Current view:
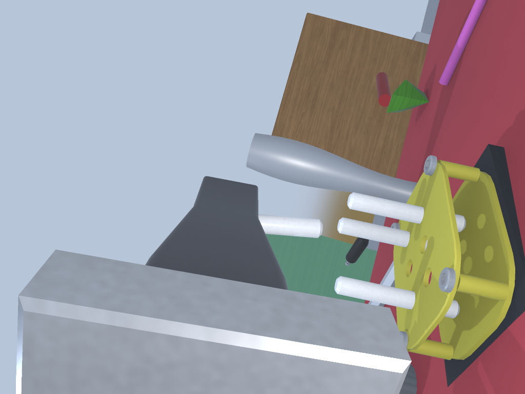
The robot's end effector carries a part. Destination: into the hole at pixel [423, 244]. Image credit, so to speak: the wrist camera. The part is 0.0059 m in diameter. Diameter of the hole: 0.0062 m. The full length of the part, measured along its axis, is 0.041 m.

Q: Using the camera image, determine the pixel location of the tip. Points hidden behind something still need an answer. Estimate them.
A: (321, 228)
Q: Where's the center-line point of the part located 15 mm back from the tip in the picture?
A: (274, 225)
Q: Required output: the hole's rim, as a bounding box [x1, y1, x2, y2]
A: [420, 235, 427, 253]
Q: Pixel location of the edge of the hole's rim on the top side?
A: (425, 235)
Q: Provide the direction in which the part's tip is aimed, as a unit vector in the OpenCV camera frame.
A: [0.99, 0.09, 0.12]
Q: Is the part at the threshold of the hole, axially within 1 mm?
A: no
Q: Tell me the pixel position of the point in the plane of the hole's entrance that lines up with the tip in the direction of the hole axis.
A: (428, 251)
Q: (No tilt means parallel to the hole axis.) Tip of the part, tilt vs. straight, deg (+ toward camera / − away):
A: -6°
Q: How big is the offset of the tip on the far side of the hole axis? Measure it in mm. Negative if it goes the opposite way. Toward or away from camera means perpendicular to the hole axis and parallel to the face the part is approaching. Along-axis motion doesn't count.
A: -5.6
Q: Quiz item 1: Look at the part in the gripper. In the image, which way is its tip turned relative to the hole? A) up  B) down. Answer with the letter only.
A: A
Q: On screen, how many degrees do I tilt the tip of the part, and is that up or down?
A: 7°, down
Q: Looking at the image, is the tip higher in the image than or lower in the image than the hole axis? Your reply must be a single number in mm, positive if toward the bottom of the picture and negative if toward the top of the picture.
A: 1.9
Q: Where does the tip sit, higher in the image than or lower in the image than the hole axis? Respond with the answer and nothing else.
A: lower
